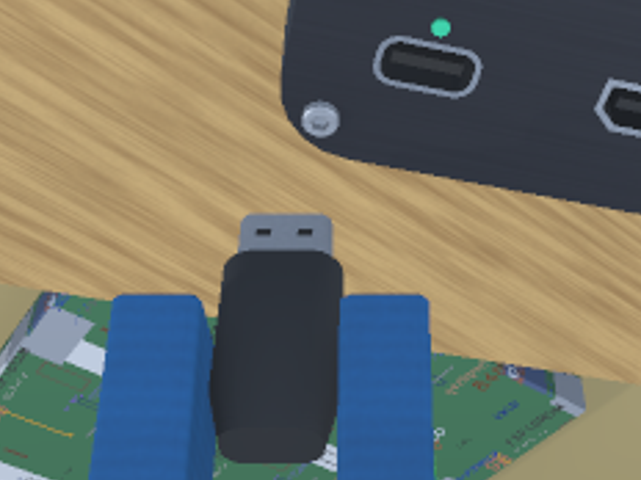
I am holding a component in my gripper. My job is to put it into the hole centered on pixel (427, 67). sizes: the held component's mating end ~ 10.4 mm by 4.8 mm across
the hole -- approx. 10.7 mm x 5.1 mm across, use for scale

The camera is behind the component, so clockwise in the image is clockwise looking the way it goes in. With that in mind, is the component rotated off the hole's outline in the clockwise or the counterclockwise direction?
It's rotated off in the counterclockwise direction.
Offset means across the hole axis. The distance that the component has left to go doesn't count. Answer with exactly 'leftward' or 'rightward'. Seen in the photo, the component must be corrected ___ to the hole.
rightward
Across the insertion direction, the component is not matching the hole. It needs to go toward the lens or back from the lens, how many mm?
Toward the lens, 12.7 mm.
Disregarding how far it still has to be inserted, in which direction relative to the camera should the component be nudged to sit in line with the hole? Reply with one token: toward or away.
toward
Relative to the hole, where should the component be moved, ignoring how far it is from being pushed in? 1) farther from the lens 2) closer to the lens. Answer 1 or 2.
2
